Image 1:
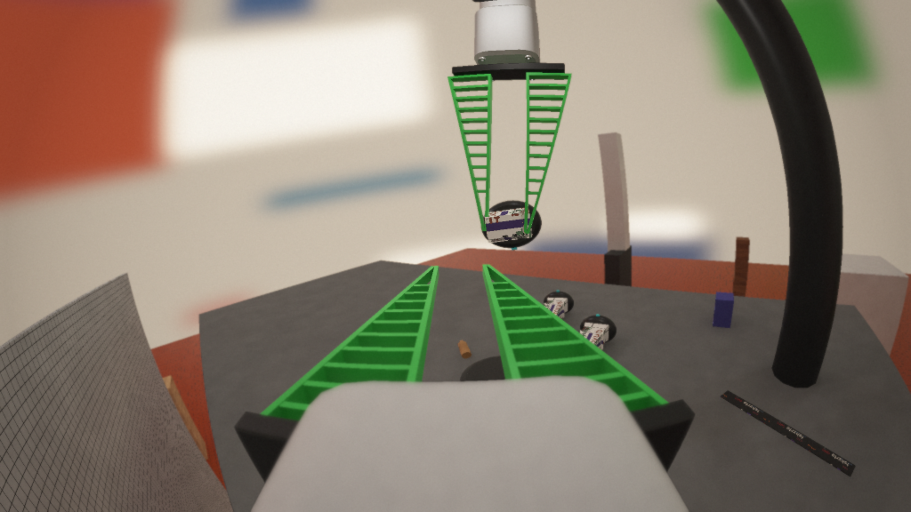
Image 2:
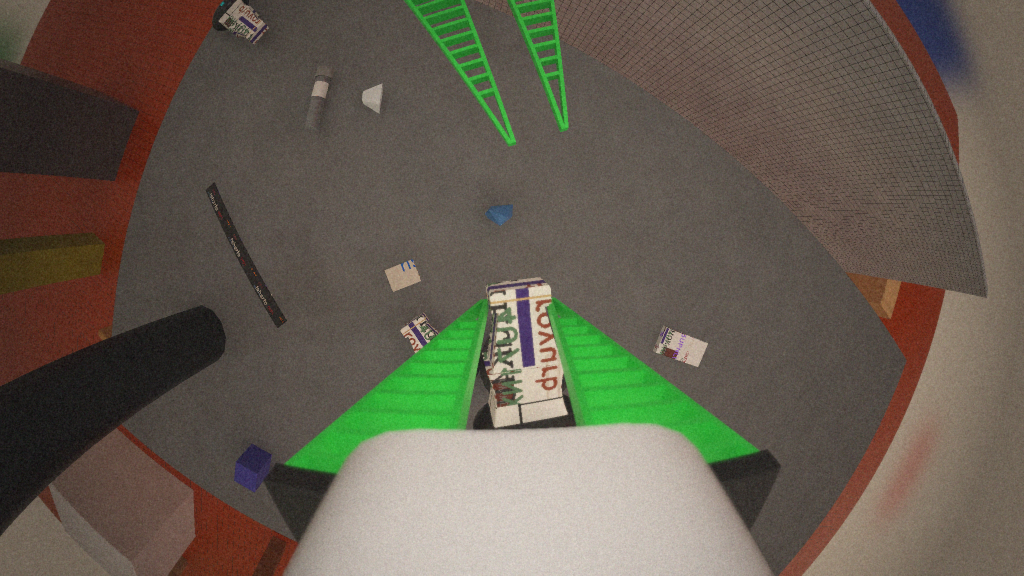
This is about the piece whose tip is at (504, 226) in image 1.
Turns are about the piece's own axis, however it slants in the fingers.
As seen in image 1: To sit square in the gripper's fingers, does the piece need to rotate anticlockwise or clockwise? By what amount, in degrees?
Clockwise, 10 deg
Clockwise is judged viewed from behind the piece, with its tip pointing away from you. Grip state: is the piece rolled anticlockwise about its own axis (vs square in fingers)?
No
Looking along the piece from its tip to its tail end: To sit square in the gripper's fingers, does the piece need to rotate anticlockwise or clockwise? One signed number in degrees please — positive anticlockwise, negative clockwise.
-10
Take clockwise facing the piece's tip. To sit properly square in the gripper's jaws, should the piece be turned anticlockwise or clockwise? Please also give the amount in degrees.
Clockwise, 10 deg
